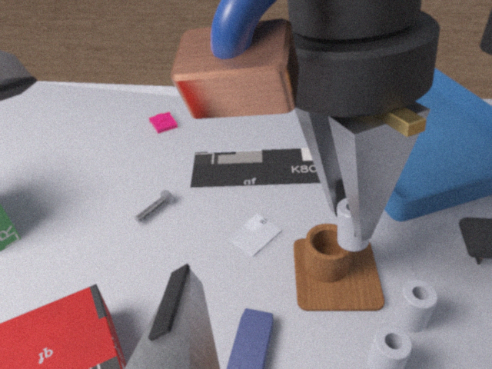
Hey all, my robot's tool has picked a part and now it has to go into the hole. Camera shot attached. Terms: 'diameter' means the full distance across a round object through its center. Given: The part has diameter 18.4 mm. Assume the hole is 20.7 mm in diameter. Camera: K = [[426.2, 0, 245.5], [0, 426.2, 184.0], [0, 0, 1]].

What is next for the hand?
Tilt the part's back end 6 deg to the right and 5 deg toward the viewer, pivoting on its bottom. Shift the part 13.8 mm to the left and 0.8 mm away from the viewer. Then push it straight in.
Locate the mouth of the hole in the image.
(329, 240)
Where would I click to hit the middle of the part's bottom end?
(353, 240)
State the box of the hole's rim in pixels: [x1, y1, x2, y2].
[312, 227, 346, 253]
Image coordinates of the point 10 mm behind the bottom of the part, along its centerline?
(353, 227)
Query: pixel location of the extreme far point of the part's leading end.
(354, 230)
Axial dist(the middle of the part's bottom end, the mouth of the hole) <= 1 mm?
no
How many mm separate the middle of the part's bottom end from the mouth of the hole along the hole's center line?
4.7 mm
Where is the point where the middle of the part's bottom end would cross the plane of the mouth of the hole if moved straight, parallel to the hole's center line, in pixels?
(352, 245)
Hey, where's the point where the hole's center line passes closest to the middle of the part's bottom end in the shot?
(330, 235)
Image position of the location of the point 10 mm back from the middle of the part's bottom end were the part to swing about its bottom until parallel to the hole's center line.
(355, 229)
